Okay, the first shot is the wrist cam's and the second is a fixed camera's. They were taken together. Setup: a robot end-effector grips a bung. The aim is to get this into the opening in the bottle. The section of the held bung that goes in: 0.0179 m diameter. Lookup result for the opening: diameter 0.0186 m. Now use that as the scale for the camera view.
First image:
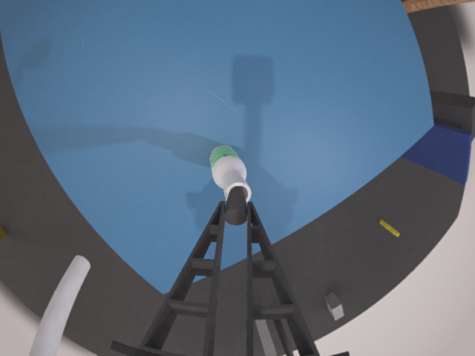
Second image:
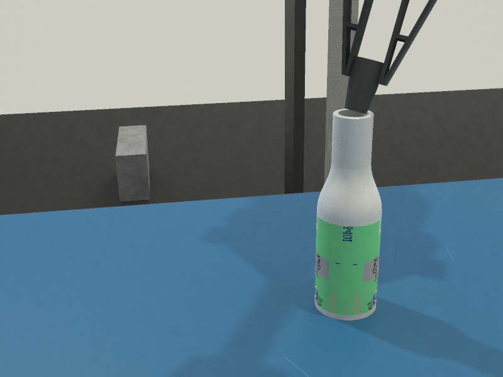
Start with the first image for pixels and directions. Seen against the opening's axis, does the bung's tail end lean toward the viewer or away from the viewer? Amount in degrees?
9 degrees away
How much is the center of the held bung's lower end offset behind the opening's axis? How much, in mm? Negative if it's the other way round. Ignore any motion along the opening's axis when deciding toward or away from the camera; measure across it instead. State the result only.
-3.4
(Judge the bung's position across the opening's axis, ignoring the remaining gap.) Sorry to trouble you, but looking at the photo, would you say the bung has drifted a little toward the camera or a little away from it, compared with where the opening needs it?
toward
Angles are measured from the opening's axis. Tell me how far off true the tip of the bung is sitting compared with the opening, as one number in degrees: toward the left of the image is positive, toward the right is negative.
-15°
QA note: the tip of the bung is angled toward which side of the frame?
Right
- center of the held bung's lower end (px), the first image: [236, 193]
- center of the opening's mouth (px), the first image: [238, 194]
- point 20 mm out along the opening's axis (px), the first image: [242, 204]
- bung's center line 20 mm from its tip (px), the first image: [236, 207]
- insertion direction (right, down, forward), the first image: [-0.17, -0.35, 0.92]
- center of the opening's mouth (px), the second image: [353, 113]
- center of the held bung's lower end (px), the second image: [355, 110]
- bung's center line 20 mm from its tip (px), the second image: [364, 78]
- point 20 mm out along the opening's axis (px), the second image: [354, 80]
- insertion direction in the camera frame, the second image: [0.02, 0.93, 0.36]
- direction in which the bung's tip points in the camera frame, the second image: [-0.24, 0.95, 0.19]
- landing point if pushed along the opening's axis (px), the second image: [355, 114]
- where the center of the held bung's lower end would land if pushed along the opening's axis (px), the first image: [236, 192]
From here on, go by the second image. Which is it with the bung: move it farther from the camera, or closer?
Move it farther from the camera, 3.3 mm.
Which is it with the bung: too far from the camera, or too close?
Too close to the camera, 3.3 mm.
